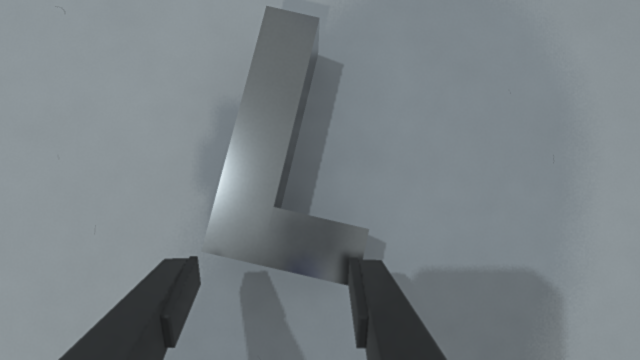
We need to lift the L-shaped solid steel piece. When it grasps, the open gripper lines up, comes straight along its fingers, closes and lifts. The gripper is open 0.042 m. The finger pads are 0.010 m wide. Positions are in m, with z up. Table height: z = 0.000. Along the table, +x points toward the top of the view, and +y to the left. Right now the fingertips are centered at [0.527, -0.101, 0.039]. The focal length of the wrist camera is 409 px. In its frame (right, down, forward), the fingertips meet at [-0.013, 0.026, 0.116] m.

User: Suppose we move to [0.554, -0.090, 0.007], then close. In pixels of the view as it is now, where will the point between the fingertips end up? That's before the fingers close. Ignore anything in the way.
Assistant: [255, 188]

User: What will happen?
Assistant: A finger hits the L-shaped solid steel piece on the way in.

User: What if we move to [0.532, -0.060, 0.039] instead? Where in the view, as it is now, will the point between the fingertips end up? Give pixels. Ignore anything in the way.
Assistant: [131, 254]
